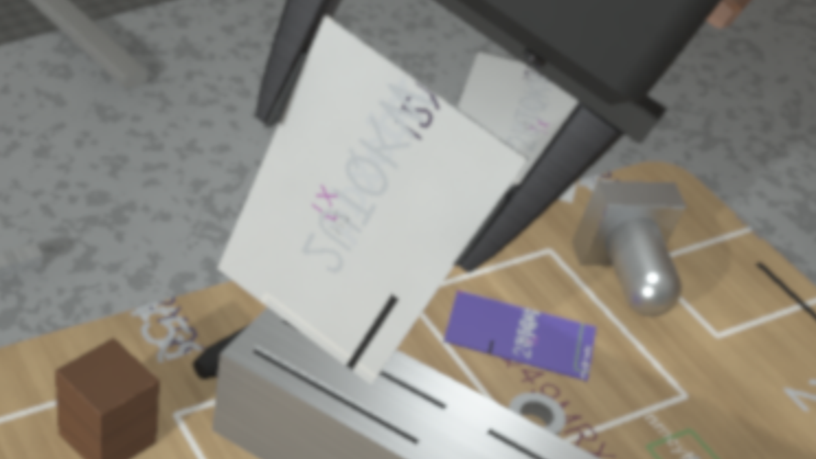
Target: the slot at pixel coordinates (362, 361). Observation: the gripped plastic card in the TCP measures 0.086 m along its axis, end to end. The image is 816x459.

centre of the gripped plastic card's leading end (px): [294, 325]
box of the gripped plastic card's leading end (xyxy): [221, 270, 368, 382]
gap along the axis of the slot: 17 mm
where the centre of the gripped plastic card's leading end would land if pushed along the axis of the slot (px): [286, 367]
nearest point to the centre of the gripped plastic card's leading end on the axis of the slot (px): [373, 320]
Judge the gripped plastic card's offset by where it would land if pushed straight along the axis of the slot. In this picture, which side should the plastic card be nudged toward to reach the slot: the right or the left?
It should be nudged toward the right.
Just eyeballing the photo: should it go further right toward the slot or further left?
It should go further right.
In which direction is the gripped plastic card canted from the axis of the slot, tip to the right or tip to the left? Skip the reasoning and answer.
left
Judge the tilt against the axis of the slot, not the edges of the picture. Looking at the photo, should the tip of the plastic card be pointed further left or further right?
It should be pointed further right.
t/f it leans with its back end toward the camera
true
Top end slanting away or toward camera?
toward
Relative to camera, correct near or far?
Far
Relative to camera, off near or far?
Near
